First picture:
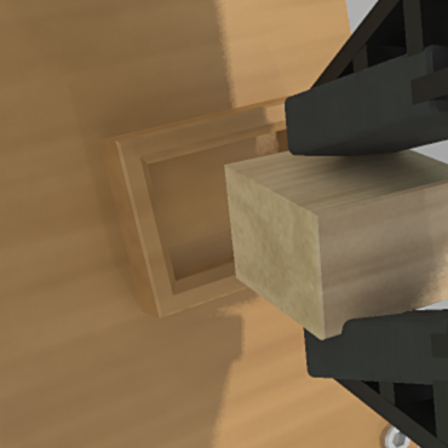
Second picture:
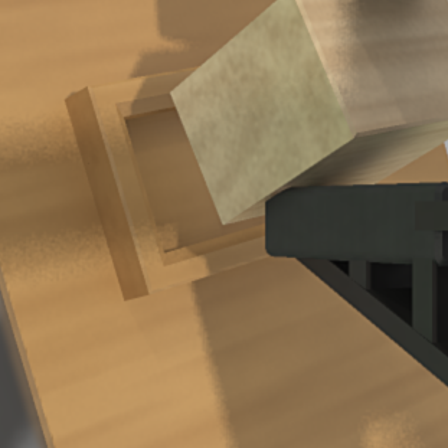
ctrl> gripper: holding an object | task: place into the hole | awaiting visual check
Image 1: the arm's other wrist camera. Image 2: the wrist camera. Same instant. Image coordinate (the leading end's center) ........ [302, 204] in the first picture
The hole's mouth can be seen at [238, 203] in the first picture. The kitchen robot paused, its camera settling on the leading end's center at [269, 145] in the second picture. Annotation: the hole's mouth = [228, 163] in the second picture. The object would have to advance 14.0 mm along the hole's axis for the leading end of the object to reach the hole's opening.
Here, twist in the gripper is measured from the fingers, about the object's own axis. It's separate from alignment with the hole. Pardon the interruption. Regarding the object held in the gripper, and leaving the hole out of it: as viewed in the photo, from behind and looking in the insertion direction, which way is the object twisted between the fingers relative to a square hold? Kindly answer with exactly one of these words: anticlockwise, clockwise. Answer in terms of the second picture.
anticlockwise
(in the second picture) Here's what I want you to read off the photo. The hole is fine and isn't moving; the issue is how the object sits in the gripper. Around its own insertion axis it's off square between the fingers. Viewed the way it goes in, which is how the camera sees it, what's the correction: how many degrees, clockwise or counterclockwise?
11 degrees clockwise
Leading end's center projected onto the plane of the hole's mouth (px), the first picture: [254, 198]
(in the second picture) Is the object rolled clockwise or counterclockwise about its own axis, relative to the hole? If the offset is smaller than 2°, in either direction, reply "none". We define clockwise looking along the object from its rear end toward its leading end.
none
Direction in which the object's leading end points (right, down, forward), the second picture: [-0.61, 0.36, 0.71]
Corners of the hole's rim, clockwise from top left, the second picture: [129, 113], [280, 83], [317, 208], [170, 251]
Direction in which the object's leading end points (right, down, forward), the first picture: [-0.53, -0.37, 0.76]
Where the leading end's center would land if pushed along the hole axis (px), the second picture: [209, 168]
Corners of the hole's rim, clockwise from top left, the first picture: [152, 164], [293, 128], [314, 238], [180, 282]
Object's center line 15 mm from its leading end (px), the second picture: [343, 92]
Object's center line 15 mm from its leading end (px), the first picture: [356, 233]
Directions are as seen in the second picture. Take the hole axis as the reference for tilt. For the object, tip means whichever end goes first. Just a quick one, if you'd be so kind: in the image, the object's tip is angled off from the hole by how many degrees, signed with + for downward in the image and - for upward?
+10°
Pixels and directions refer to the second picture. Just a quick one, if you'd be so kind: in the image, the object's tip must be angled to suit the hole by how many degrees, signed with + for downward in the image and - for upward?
-10°
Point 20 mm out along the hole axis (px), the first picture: [306, 213]
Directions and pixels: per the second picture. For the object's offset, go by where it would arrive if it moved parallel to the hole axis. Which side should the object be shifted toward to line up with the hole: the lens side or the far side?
the far side
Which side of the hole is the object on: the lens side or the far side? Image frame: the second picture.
the lens side
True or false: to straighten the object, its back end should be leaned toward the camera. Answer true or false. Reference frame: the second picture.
true
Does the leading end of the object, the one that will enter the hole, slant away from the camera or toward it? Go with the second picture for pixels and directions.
toward
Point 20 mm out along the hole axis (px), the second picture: [317, 128]
